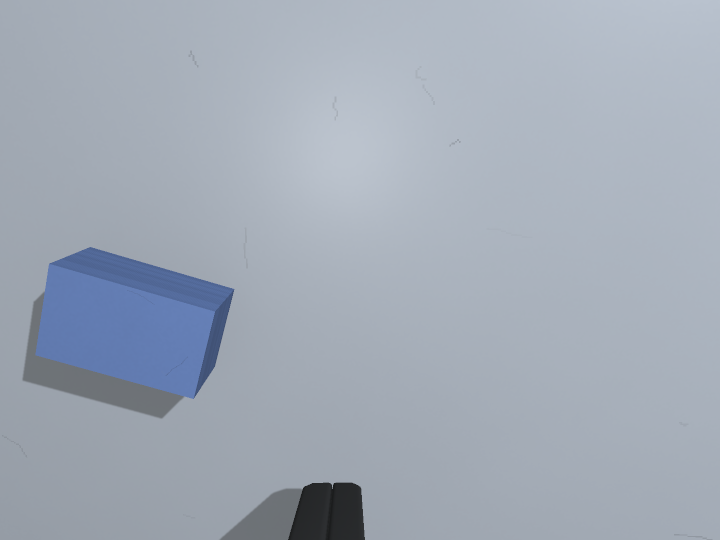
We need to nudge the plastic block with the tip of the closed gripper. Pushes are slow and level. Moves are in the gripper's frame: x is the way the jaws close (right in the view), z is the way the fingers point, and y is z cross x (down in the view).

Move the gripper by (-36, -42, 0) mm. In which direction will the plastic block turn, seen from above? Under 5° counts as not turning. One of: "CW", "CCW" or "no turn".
no turn

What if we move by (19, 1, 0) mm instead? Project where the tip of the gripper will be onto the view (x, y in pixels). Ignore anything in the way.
(413, 494)
